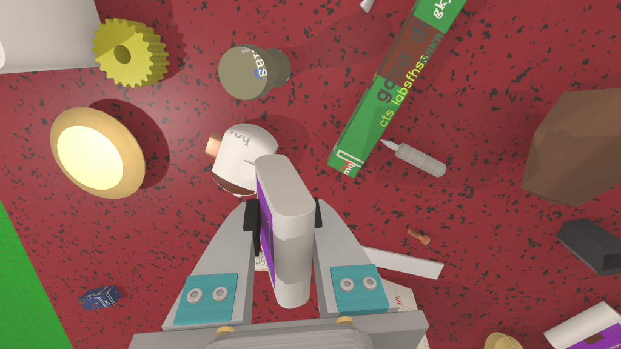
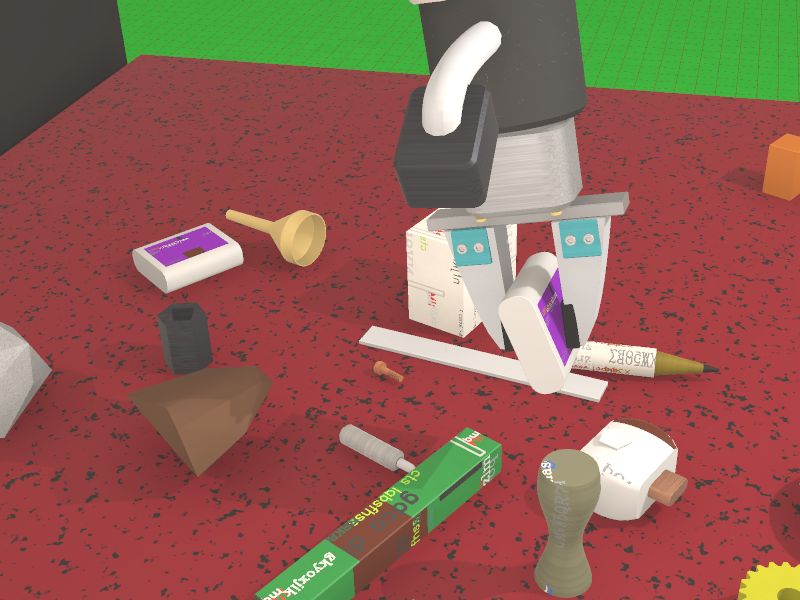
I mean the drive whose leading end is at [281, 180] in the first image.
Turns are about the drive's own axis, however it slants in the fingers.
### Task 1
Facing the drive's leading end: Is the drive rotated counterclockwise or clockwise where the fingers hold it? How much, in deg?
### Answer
Counterclockwise, 15 deg

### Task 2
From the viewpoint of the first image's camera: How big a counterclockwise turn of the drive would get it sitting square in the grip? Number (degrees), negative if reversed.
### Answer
-15

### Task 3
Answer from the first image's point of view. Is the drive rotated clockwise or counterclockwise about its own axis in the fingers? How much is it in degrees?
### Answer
Counterclockwise, 15 deg
